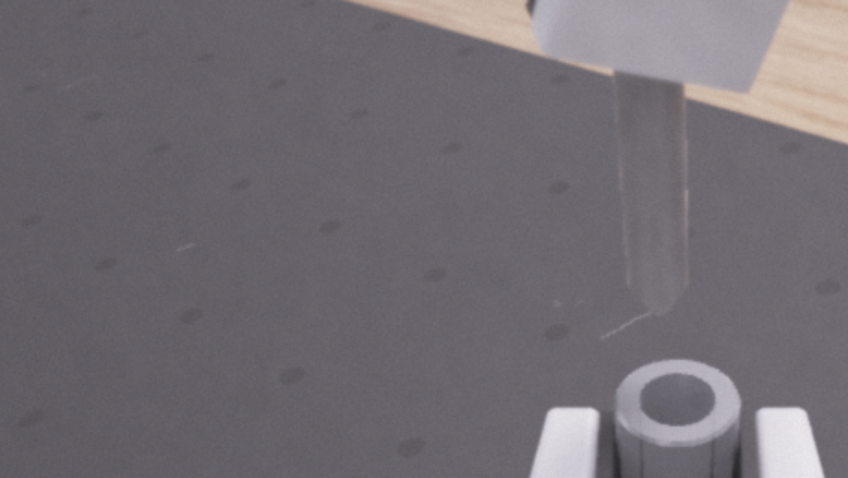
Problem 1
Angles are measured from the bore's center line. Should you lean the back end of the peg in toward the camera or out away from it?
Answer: away
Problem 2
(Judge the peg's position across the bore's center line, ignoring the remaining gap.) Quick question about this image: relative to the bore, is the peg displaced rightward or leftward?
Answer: It's displaced leftward.
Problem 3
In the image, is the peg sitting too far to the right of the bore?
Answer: No
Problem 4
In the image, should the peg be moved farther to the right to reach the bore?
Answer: Yes
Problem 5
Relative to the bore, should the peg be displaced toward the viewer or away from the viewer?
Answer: Toward the viewer
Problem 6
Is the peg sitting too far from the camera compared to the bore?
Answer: Yes
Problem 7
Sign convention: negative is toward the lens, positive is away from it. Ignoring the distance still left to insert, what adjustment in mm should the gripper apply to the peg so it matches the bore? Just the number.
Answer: -6.7
